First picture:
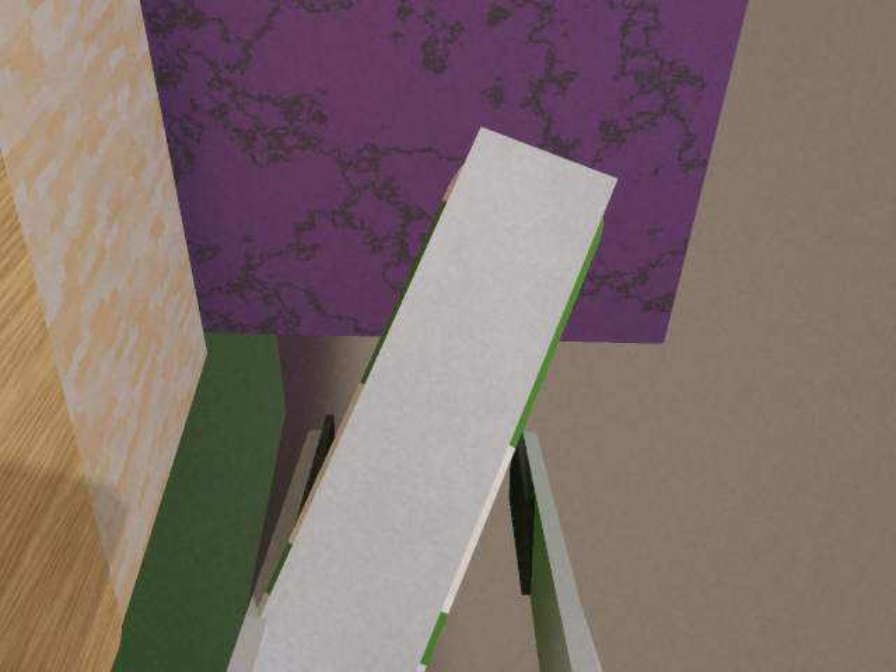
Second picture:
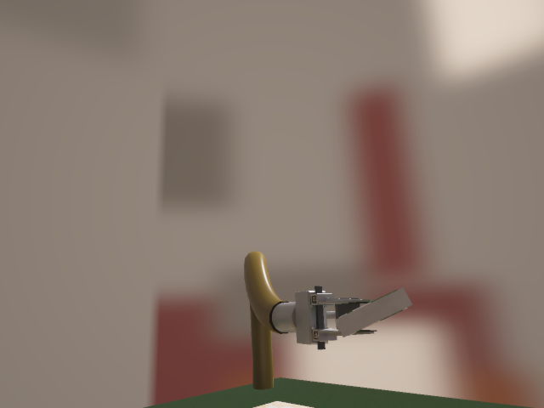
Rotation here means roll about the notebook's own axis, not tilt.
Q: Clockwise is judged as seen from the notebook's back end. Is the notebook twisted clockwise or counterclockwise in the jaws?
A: clockwise

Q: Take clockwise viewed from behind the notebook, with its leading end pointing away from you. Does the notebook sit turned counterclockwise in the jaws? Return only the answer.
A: no

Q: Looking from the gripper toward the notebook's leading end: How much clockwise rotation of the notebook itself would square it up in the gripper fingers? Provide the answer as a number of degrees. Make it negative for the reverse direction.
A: -23

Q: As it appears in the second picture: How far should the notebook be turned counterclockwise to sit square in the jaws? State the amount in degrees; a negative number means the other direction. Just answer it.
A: -23
